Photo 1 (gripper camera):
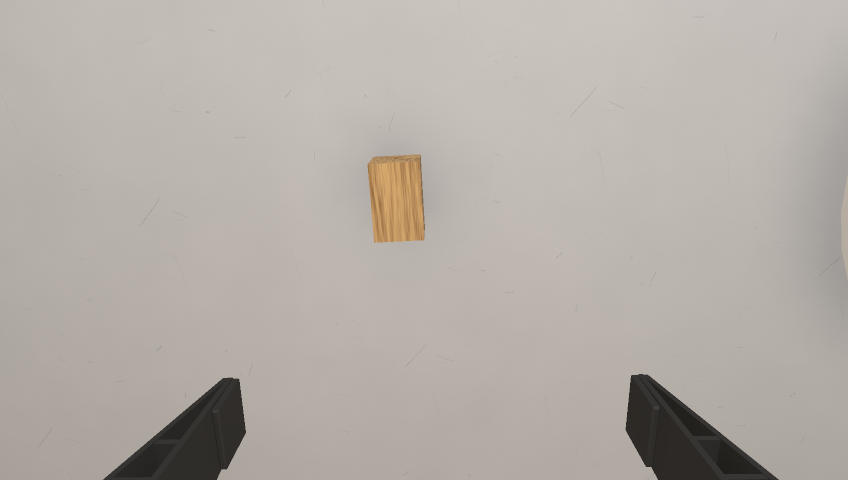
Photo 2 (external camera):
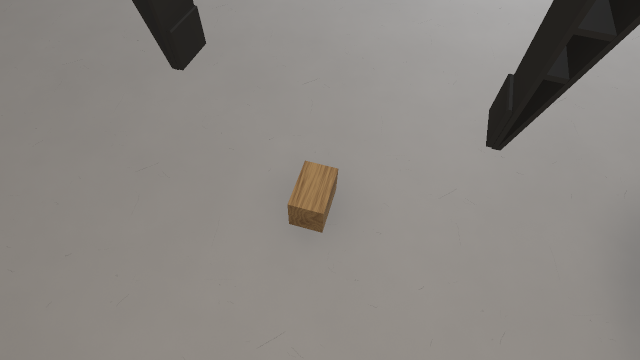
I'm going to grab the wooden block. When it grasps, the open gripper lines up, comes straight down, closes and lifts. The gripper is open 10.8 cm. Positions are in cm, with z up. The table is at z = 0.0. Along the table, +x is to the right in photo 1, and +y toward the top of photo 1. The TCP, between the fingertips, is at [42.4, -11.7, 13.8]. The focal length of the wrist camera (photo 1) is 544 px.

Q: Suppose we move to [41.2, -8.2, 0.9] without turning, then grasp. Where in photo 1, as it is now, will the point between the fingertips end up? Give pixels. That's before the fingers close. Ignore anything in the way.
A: [409, 191]

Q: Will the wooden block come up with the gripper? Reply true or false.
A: true
